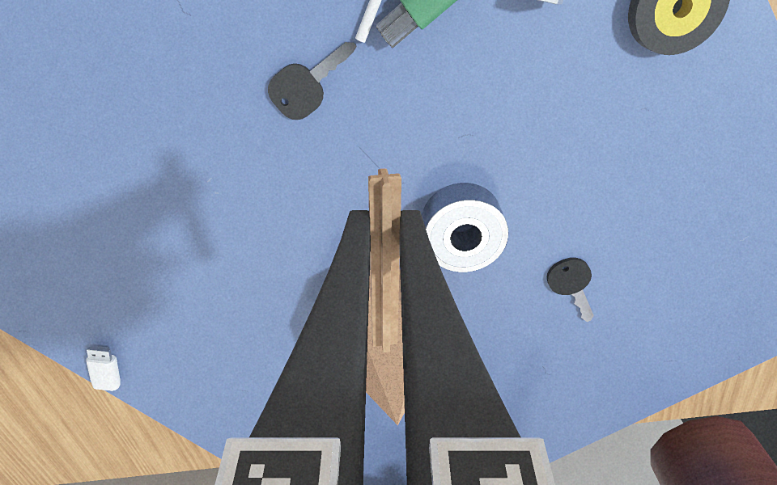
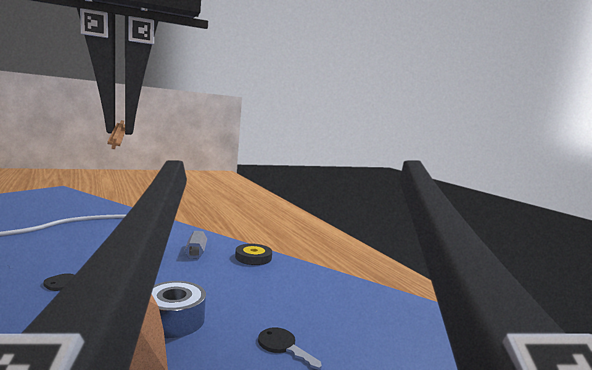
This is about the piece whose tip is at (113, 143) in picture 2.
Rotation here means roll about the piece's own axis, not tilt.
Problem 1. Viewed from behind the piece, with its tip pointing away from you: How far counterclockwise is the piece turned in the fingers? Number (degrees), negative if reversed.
8.4
